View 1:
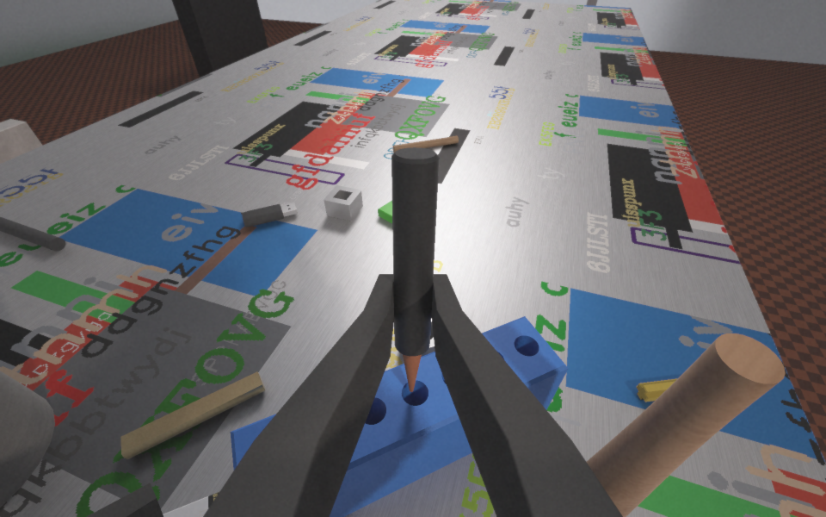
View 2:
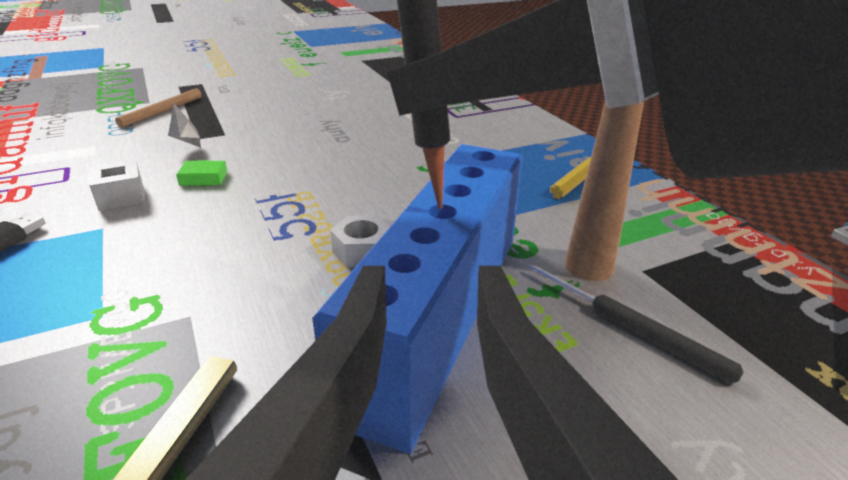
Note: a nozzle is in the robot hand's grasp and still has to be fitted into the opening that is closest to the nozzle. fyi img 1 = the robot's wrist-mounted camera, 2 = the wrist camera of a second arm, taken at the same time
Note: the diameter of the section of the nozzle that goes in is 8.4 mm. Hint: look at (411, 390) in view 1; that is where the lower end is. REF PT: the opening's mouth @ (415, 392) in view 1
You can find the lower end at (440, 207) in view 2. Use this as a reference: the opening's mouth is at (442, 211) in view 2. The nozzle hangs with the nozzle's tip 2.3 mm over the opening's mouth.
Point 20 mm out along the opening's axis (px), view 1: (415, 366)
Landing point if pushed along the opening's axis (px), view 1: (411, 392)
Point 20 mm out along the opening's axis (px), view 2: (444, 163)
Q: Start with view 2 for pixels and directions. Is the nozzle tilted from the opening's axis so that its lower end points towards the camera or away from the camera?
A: Towards
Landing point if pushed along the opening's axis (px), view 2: (440, 213)
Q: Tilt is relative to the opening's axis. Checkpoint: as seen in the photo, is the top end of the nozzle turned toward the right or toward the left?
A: left
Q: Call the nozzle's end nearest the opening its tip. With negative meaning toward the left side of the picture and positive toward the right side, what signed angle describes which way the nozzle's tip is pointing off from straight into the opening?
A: +7.7°
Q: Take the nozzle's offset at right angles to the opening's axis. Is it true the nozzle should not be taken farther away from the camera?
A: No
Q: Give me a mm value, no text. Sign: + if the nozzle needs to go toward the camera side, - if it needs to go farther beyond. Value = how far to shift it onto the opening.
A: -1.2
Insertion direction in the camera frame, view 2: [-0.02, 0.83, 0.55]
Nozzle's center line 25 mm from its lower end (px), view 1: (412, 344)
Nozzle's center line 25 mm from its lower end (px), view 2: (433, 143)
